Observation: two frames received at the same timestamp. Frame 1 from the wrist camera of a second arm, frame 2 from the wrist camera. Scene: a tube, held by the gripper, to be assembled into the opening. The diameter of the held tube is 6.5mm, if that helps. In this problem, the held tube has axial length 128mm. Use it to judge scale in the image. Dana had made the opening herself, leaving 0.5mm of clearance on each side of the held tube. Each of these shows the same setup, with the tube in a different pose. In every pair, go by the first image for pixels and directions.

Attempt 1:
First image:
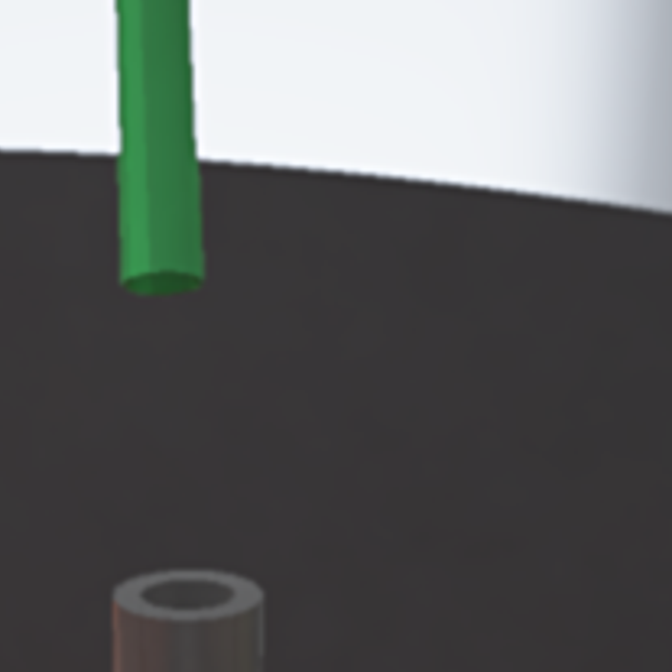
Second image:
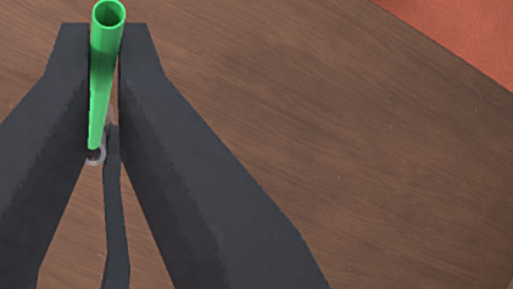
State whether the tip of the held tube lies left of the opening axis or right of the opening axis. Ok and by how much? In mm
Left, 1.6 mm
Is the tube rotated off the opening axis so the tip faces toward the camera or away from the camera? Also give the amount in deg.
Toward, 24 degrees
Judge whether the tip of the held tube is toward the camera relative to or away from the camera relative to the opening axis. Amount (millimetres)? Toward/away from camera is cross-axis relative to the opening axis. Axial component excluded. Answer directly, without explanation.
Away, 10.8 mm
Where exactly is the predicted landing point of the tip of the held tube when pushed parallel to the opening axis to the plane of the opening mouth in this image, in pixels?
[167, 553]
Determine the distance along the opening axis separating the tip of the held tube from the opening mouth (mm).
23.1 mm

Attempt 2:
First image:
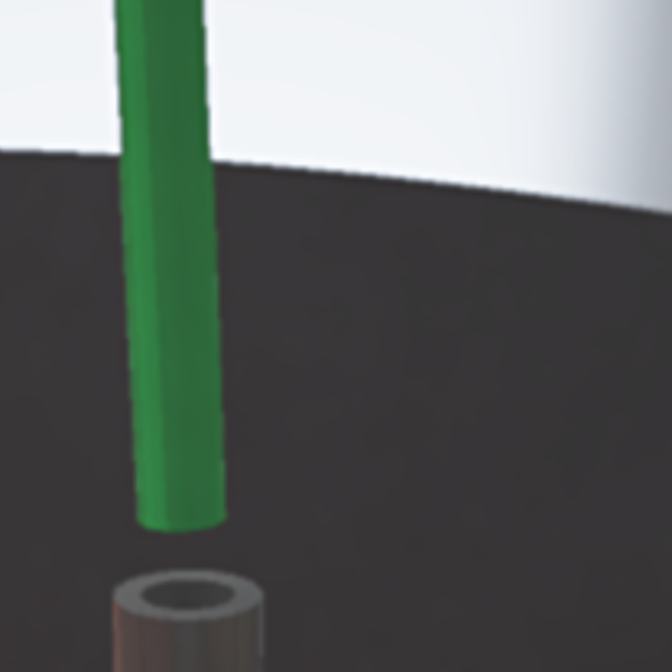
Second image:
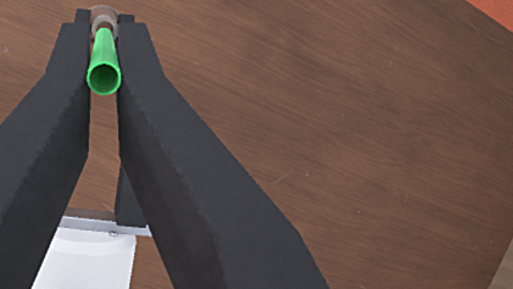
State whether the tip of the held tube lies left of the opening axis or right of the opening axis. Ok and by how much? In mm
Left, 0.4 mm
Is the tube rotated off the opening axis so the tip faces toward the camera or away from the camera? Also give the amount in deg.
Away, 1 degree
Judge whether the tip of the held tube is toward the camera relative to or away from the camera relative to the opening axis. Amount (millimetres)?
Toward, 2.1 mm
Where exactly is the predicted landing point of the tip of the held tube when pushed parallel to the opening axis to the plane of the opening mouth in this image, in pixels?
[182, 602]
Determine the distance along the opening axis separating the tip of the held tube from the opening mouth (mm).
6.9 mm

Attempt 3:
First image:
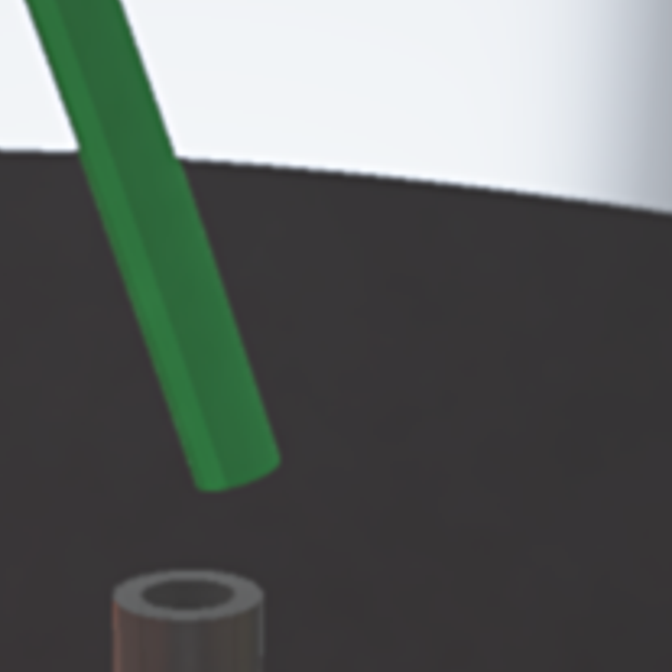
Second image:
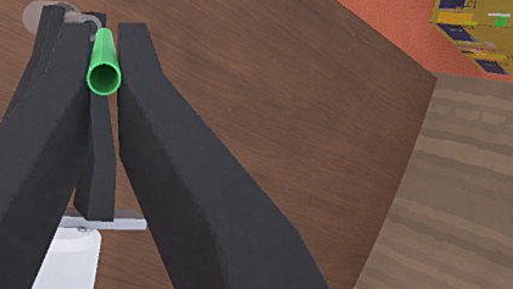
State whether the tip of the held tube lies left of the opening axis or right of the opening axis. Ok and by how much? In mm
Right, 3.9 mm
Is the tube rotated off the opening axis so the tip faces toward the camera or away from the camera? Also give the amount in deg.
Away, 3 degrees
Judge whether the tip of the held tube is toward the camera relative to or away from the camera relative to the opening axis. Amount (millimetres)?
Toward, 1.8 mm
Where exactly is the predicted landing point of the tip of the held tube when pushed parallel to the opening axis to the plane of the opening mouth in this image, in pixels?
[238, 601]
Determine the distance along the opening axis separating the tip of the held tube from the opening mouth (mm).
10.3 mm

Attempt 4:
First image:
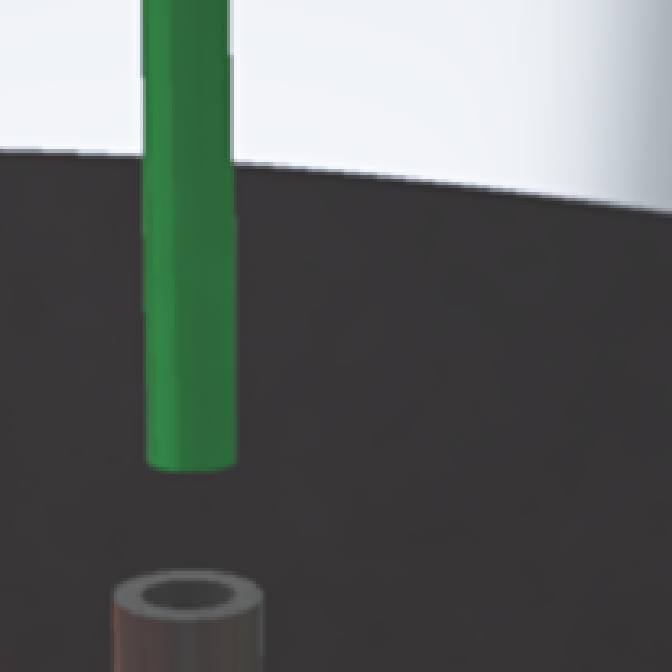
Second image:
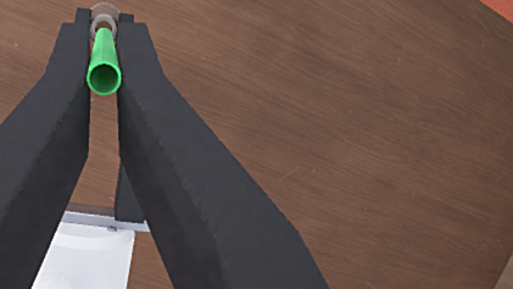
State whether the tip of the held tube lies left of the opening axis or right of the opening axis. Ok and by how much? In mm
Right, 0.4 mm
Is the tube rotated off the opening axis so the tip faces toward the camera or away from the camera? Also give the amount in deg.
0 degrees
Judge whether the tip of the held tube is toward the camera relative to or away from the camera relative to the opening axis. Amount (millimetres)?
Toward, 1.9 mm
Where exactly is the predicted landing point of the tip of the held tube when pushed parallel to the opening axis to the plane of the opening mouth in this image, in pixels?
[193, 602]
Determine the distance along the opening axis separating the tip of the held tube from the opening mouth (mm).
11.3 mm

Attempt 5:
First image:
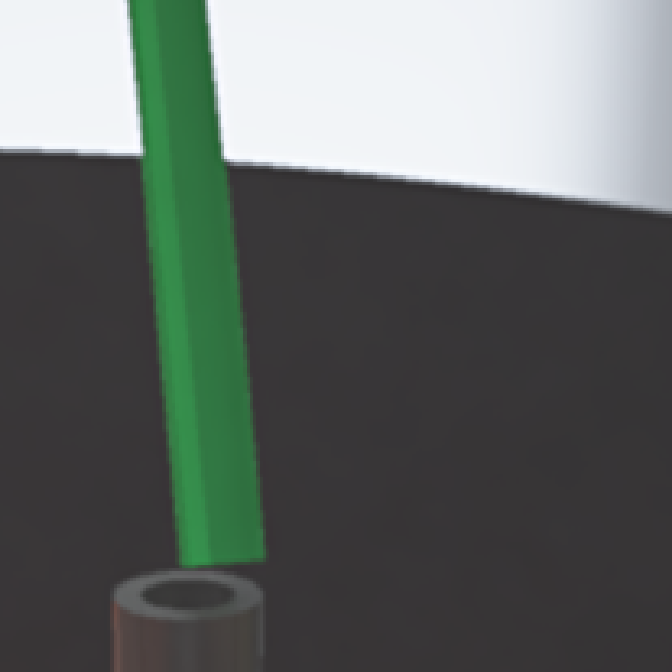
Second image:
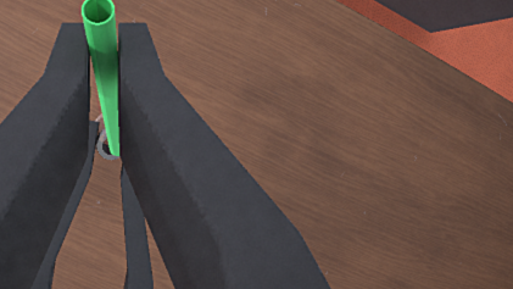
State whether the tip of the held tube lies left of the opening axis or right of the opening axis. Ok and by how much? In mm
Right, 2.8 mm
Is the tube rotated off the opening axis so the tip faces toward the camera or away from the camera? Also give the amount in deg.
Toward, 18 degrees
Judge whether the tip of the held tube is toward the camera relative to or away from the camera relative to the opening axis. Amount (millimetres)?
Toward, 0.2 mm
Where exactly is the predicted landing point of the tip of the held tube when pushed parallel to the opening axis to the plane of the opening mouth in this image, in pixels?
[223, 594]
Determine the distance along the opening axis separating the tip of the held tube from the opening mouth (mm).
2.6 mm
